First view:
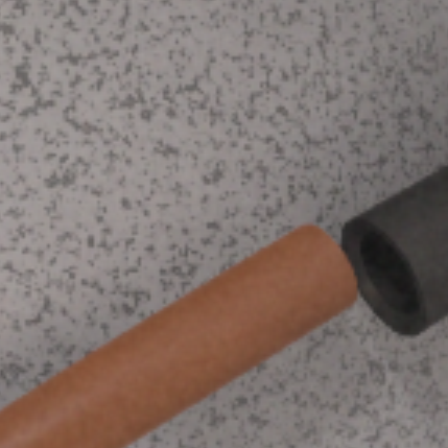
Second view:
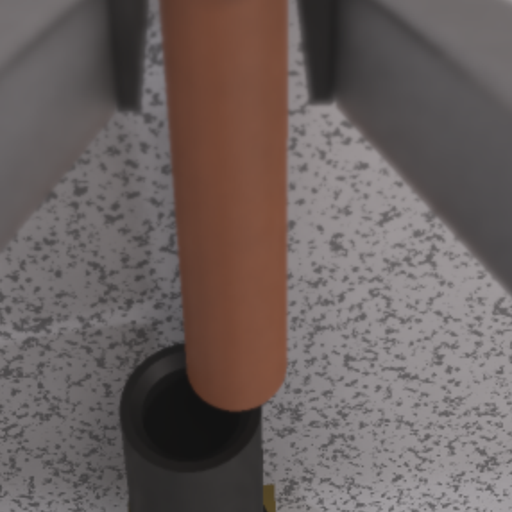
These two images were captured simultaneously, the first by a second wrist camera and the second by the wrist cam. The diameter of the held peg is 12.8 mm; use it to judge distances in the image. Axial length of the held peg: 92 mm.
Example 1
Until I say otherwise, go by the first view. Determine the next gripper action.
Shift the held peg 5 mm toward the bottom of the picture and 3 mm away from the viewer. Then slide it straight in.
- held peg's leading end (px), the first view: (327, 265)
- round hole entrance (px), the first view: (382, 278)
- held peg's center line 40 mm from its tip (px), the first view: (89, 411)
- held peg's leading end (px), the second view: (236, 364)
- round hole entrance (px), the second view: (190, 403)
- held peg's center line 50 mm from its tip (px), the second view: (226, 64)
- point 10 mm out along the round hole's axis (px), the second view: (188, 355)
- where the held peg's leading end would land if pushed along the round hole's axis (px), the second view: (237, 405)
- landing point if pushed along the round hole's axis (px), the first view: (370, 240)
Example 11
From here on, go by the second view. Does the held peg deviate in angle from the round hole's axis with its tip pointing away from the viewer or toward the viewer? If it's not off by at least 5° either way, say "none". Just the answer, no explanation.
none
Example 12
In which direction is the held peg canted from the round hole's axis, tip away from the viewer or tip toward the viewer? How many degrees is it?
away, 1°
